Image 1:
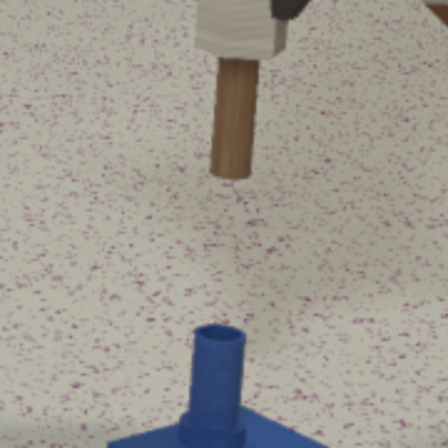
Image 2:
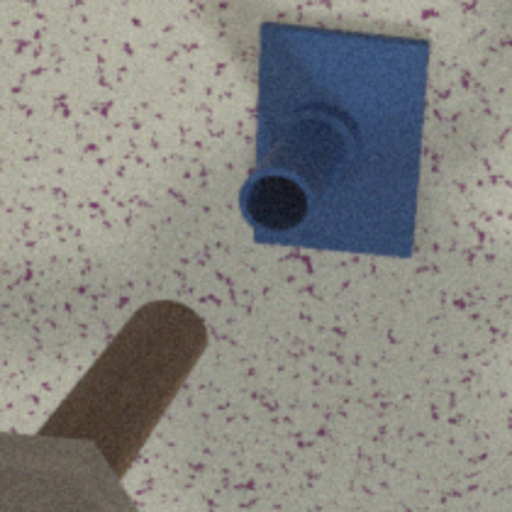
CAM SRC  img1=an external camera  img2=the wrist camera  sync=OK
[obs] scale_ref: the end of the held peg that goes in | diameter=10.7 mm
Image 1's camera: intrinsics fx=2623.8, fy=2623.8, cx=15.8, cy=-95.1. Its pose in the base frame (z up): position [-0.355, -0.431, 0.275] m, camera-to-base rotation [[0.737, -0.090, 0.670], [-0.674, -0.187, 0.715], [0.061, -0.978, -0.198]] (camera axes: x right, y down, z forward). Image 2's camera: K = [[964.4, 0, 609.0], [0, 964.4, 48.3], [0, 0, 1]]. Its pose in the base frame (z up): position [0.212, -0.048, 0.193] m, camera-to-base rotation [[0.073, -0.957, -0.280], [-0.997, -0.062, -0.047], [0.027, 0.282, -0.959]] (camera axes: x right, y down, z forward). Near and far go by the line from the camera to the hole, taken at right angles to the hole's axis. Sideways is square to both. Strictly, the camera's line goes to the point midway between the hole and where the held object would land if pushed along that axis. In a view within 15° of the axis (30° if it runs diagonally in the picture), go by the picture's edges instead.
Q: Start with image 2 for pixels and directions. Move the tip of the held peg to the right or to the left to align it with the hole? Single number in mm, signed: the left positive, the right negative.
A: -2.0
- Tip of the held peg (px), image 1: (230, 173)
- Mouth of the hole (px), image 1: (220, 333)
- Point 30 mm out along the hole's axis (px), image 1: (229, 223)
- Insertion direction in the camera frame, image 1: [-0.06, 0.98, 0.20]
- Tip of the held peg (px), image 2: (168, 334)
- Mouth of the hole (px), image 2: (277, 203)
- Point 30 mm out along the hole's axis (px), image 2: (216, 291)
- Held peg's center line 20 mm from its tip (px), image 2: (97, 431)
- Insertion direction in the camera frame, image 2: [-0.03, -0.28, 0.96]
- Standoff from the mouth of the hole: 42.8 mm
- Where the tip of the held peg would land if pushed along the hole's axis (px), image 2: (266, 198)
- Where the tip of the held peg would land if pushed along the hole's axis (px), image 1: (217, 330)
